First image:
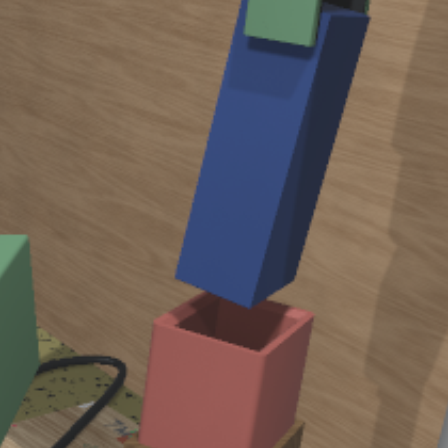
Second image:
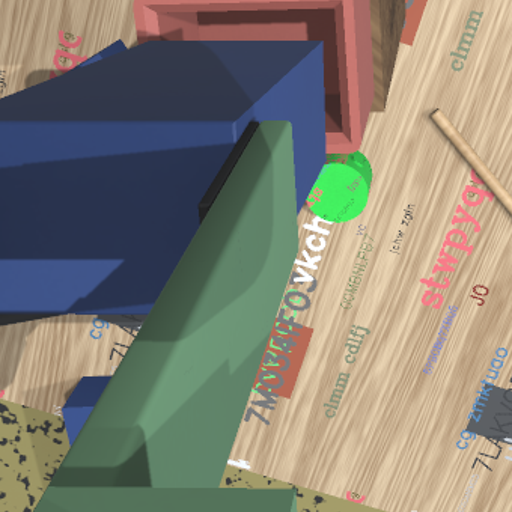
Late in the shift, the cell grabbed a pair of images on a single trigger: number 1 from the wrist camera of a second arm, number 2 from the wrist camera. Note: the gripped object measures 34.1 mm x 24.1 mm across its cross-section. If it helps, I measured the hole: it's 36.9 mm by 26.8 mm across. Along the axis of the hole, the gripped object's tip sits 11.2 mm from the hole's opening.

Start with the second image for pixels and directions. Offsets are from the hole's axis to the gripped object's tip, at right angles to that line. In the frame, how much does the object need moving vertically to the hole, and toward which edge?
2.2 mm, toward the top edge
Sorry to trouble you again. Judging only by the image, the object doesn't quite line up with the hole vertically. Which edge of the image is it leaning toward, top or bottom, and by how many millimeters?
Bottom, 2.2 mm
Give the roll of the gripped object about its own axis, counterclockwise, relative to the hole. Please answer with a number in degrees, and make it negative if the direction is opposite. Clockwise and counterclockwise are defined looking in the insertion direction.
-1
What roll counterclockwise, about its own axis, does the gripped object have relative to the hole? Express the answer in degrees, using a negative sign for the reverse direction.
-1
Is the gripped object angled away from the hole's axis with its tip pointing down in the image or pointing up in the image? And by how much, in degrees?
6 degrees down
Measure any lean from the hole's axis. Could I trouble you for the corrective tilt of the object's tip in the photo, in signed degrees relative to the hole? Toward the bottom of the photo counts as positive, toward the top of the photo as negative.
-6°
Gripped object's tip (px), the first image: (236, 280)
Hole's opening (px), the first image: (237, 317)
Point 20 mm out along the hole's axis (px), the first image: (247, 253)
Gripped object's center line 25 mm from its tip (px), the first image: (257, 200)
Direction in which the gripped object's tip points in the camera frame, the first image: [-0.24, 0.90, 0.36]
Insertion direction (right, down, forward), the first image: [-0.15, 0.93, 0.32]
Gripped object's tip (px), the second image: (239, 101)
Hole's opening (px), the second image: (249, 76)
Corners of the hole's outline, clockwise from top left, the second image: (153, 14), (333, 10), (341, 135), (170, 138)
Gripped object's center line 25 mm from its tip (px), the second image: (209, 126)
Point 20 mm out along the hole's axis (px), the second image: (229, 103)
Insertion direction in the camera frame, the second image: [0.02, -0.36, 0.93]
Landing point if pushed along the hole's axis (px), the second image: (250, 86)
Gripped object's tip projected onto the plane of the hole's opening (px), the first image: (230, 315)
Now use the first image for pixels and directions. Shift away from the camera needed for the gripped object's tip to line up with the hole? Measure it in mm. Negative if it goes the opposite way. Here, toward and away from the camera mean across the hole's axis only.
-0.9
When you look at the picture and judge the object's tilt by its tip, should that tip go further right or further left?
The tip should go further right.
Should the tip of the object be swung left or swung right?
It should be swung right.
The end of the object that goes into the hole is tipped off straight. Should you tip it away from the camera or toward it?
toward
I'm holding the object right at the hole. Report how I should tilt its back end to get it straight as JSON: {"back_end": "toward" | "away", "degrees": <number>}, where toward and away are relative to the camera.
{"back_end": "away", "degrees": 2}
